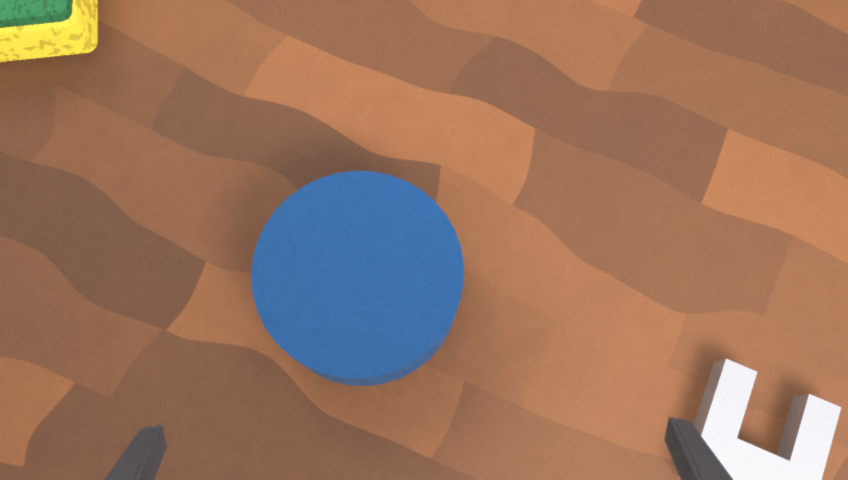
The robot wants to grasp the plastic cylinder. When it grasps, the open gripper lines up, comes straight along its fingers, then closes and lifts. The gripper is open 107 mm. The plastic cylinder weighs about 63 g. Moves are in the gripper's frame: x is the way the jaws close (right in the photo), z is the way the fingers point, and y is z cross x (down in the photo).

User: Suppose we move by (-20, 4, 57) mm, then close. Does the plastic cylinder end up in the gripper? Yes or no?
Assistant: Yes
